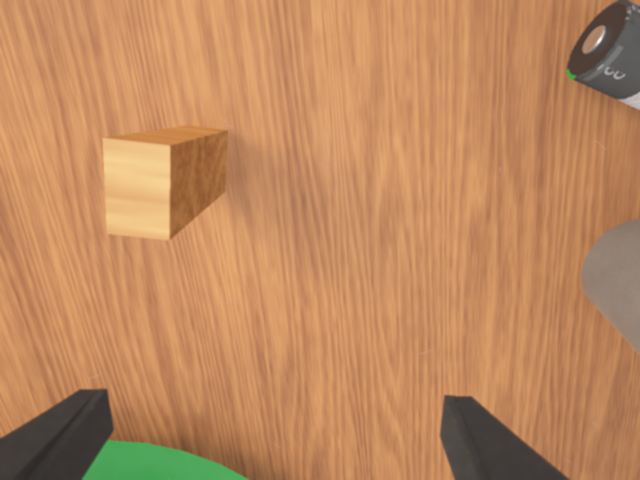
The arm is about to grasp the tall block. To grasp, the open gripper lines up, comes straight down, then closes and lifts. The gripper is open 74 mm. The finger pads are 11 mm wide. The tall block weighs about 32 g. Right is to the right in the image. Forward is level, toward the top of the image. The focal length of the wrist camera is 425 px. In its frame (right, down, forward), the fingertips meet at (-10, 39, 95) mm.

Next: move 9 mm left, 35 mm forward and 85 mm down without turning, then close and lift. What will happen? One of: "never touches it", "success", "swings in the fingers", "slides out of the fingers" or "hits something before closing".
hits something before closing

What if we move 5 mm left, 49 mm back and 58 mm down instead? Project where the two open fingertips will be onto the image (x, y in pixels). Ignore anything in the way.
(188, 412) and (378, 415)
